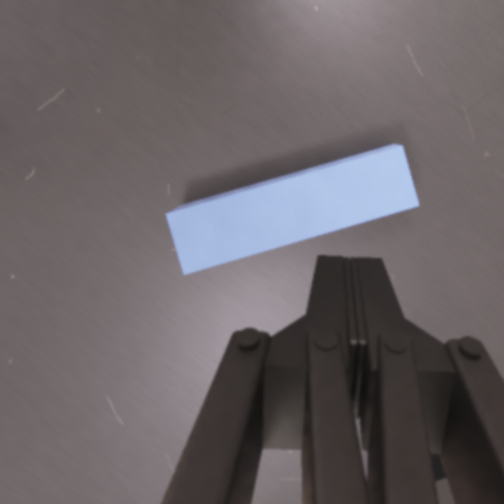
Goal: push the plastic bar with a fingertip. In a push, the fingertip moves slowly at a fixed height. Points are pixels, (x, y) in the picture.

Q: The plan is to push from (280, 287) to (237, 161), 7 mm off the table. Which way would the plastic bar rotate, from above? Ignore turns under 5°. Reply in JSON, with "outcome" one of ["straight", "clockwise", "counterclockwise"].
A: {"outcome": "clockwise"}
